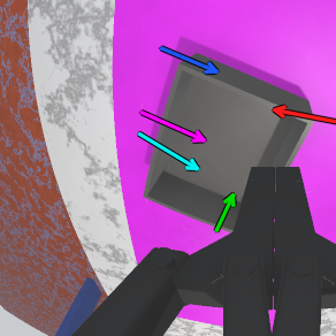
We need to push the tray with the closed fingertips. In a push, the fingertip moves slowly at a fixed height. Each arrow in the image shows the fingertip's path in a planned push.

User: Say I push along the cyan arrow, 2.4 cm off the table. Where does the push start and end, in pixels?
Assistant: From (139, 133) to (197, 168)

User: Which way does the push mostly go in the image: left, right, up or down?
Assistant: right

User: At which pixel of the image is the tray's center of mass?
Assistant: (223, 148)

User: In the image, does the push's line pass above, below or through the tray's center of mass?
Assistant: Below it

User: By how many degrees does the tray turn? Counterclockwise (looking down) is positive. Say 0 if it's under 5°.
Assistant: 28
